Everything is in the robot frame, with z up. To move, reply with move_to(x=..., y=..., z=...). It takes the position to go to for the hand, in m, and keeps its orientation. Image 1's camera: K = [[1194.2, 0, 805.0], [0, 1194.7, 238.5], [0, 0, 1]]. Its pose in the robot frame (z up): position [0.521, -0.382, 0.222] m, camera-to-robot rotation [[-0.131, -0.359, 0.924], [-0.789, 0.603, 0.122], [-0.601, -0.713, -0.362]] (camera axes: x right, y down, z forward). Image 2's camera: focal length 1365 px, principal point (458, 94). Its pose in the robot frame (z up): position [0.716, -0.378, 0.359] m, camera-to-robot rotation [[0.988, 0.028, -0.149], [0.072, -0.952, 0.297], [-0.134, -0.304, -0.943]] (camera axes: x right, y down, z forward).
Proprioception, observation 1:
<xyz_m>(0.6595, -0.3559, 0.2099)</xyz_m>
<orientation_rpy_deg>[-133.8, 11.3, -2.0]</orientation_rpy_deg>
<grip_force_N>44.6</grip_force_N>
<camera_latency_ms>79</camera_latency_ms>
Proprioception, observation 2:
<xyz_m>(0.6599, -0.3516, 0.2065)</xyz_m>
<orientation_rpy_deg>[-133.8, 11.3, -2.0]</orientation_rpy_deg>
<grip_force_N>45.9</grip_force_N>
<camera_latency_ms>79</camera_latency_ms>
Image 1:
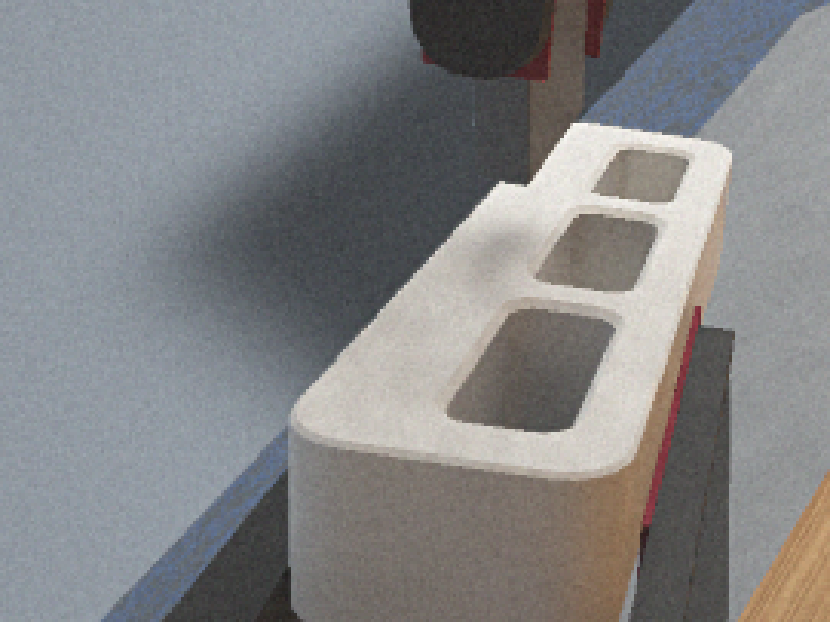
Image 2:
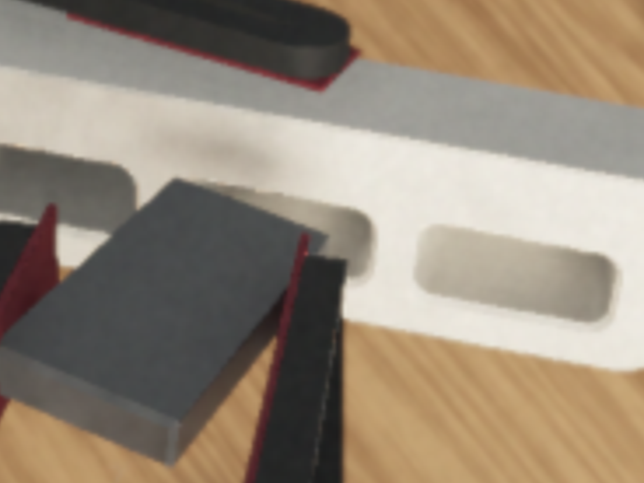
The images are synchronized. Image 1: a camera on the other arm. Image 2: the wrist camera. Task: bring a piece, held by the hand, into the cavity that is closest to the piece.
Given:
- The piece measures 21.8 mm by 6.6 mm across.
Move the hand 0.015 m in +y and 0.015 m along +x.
move_to(x=0.6749, y=-0.3366, z=0.2065)
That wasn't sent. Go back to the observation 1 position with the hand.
move_to(x=0.6595, y=-0.3559, z=0.2099)
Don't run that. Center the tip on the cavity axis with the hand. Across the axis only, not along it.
move_to(x=0.6584, y=-0.3583, z=0.1997)
